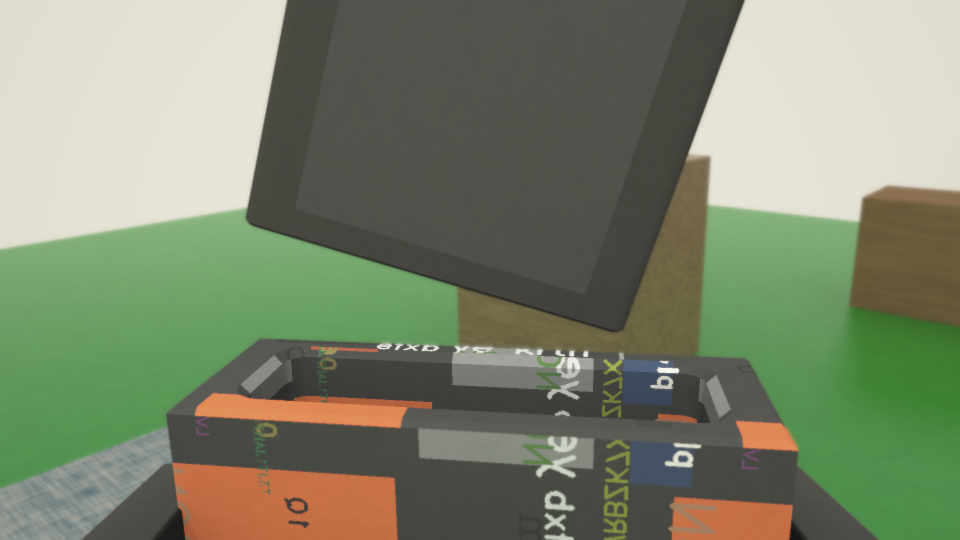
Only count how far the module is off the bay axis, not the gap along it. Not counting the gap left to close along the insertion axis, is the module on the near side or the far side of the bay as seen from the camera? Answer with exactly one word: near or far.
far
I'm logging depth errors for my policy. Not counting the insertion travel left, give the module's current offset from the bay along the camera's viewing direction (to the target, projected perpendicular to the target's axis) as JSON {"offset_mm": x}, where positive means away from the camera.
{"offset_mm": 21.7}
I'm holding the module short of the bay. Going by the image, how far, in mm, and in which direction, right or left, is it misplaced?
6.0 mm, left
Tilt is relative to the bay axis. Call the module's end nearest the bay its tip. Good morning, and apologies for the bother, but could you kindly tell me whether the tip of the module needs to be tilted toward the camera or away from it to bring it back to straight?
Toward
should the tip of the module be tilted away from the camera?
no
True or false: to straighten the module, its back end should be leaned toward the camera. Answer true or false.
false
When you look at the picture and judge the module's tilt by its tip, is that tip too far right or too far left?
The tip is too far left.
